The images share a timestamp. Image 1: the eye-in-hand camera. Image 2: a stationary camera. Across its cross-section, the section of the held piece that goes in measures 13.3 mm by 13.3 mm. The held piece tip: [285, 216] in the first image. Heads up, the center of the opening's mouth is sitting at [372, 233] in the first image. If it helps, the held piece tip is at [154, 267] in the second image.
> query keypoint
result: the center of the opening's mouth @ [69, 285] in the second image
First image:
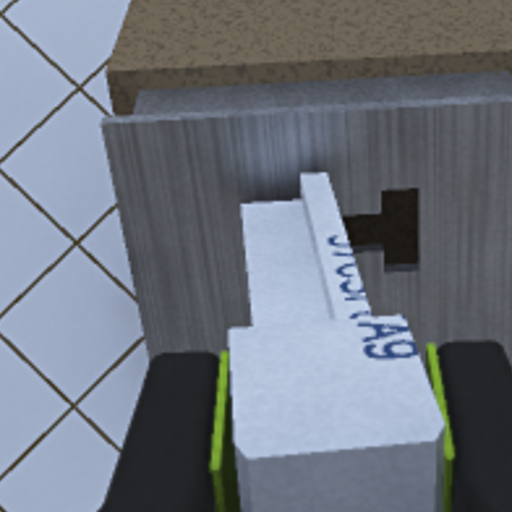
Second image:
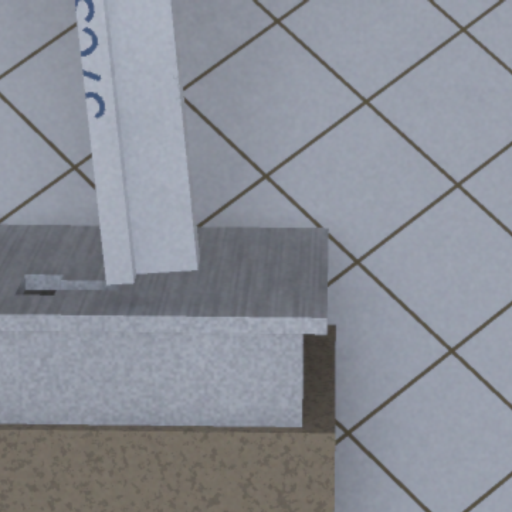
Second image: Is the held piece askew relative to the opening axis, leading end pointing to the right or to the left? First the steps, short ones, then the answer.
Leading end at [154, 267]
30 mm back along its center line: [134, 75]
If it were straight, that would be at [154, 69]
The difference has a component of 20.0 px to the left
At about 6.79 px/mm, that's 20.0 / 6.79 = 2.9 mm
Its rear end leans asin(2.9 / 30) = 6° that way, so its leading end points to the right
Final answer: Right
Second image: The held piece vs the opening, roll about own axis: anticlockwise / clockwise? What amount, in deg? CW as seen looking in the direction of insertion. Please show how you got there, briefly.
Across its leading end, its midline runs from [111, 270] to [198, 264]
Matched to the opening, that would run from [110, 270] to [198, 263]
So it's rolled about 2° clockwise
Final answer: 2 degrees clockwise
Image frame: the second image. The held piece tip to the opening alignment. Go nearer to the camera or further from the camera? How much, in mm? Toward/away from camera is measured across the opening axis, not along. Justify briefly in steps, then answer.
The second image: leading end at [154, 267], opening at [69, 285]
The first image: leading end at [285, 216], opening at [372, 233]
Let g be the gap along the axis, d the offset away from the second image's camera, and s the offset to the right in the second image
s ≈ 12.9 mm
In the second image it looks 2.6 mm out along the axis: 0.98 g + 0.21 d = 2.6
In the first image it looks -3.9 mm out along the axis: 0.49 g + 0.87 d + 0.02 s = -3.9
Solving: g = 4.2 mm, d = -7.1 mm
Final answer: 7.1 mm further
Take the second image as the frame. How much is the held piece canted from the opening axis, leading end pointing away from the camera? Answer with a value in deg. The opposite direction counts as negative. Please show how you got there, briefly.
If it were straight, the held piece would be seen about 78° from end-on
It's seen about 71° from end-on
Its rear end leans 78 - 71 = 7° nearer to the camera, so its leading end points further from the camera
Final answer: 7
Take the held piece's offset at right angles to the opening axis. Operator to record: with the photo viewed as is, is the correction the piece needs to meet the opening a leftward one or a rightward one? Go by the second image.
Leftward
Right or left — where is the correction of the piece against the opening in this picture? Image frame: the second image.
Left
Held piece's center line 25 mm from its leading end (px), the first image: [298, 282]
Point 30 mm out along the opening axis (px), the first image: [384, 339]
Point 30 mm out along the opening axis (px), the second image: [67, 90]
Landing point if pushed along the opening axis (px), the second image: [154, 294]
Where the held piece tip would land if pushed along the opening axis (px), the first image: [285, 203]
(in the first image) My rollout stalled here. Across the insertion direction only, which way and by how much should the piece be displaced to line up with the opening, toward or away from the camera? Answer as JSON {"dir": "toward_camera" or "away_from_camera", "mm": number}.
{"dir": "away_from_camera", "mm": 5.9}
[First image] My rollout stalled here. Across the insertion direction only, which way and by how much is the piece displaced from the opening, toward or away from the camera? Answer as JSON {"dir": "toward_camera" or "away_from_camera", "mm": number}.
{"dir": "toward_camera", "mm": 5.9}
